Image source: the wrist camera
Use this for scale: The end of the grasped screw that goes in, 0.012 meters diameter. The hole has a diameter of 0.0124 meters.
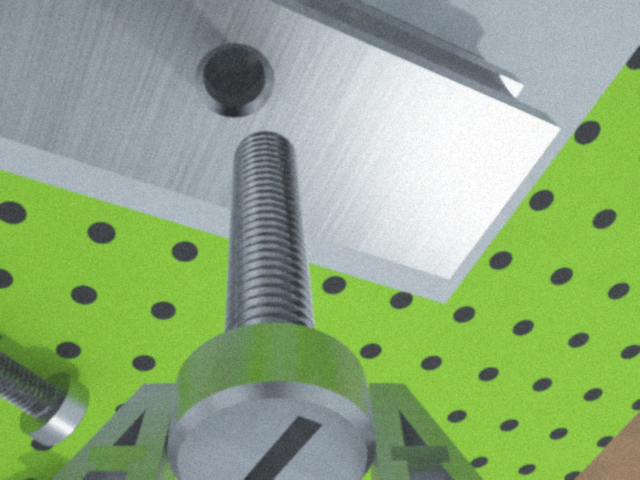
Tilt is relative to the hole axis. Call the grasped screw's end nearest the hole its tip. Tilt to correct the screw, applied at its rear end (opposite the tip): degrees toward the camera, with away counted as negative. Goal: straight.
-2°

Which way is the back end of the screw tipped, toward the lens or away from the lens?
Toward the lens

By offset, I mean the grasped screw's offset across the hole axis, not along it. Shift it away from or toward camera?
Toward

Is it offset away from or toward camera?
Away

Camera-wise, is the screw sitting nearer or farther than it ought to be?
farther

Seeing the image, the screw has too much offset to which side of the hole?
The right

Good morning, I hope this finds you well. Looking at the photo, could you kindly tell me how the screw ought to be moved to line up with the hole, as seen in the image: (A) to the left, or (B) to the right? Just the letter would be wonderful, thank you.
A

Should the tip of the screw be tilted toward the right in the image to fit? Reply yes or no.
no

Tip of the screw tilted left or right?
Right

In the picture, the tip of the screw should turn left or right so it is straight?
left
